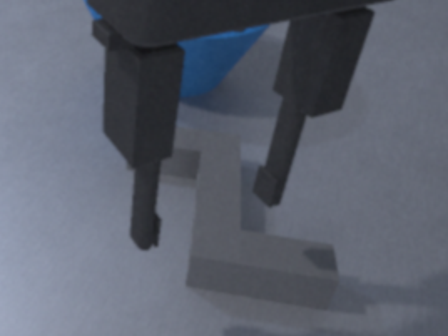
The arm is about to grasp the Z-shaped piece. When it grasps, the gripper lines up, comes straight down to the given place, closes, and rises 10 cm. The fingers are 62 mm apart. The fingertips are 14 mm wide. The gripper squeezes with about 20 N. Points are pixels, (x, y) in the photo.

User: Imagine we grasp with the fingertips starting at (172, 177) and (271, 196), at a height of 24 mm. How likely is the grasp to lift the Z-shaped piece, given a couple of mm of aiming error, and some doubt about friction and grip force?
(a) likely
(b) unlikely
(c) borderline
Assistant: c
